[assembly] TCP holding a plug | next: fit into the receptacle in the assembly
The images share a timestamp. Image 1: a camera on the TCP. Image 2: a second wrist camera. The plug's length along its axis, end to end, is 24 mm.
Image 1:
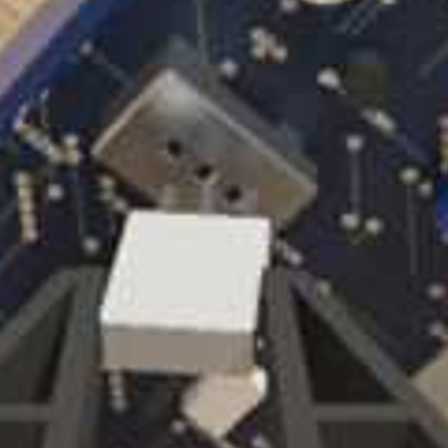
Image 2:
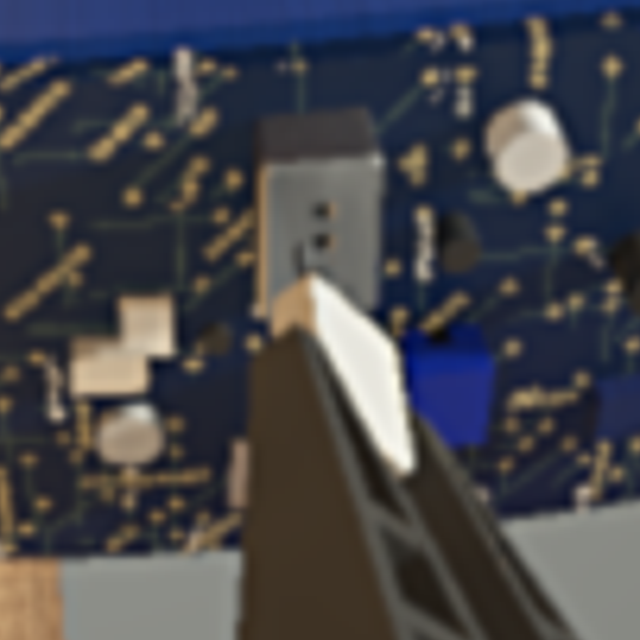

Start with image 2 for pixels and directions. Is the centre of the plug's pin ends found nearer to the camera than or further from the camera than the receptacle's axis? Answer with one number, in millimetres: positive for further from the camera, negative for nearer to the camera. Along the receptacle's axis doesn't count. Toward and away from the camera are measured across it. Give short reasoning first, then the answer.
Image 2: tip at (326, 269), receptacle at (321, 243)
Image 1: tip at (209, 193), receptacle at (204, 174)
Let g be the gap along the axis, d the offset away from image 2's camera, and s the offset to the right in image 2
s ≈ -0.1 mm
In image 2 it looks 2.4 mm out along the axis: 0.62 g + 0.79 d = 2.4
In image 1 it looks 0.7 mm across the axis (right is positive): 0.93 d + 0.38 s = 0.7
Solving: g = 2.9 mm, d = 0.8 mm
So: +0.8

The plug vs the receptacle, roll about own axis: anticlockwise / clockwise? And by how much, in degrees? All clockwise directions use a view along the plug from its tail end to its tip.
Anticlockwise, 40°

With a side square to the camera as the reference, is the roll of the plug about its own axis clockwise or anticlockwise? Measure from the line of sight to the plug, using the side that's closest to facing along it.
Anticlockwise
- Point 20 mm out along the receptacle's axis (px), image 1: (188, 288)
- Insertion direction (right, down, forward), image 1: [0.05, -0.40, 0.92]
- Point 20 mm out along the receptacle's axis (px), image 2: (350, 387)
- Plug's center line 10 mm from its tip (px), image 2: (335, 339)
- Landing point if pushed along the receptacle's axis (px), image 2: (322, 250)
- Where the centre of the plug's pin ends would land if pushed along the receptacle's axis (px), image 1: (211, 178)

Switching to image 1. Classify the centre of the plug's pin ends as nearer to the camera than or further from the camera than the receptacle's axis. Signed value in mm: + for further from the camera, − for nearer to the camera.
+0.4
